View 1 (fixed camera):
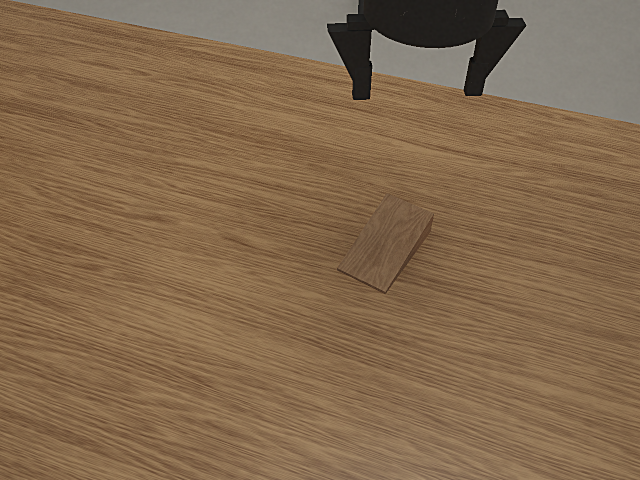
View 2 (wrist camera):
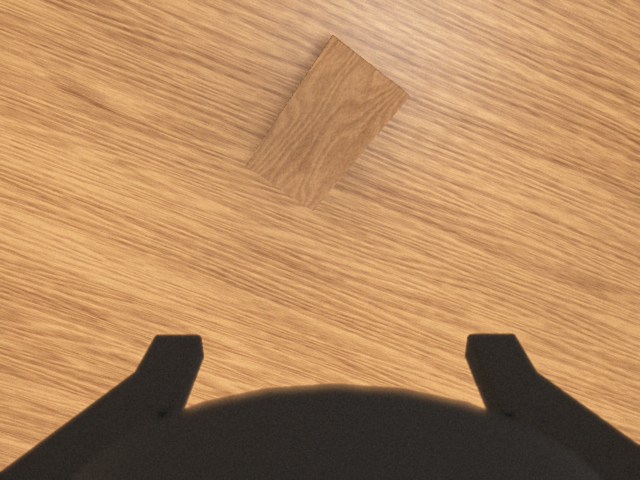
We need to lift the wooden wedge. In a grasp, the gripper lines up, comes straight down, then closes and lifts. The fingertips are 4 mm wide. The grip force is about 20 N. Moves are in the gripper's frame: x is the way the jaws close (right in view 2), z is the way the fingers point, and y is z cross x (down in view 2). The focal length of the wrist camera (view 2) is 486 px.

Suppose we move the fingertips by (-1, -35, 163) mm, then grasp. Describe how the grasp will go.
A finger hits the wooden wedge on the way in.

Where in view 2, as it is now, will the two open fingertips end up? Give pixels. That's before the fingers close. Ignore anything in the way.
(270, 96) and (389, 94)

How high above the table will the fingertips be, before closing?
7 mm
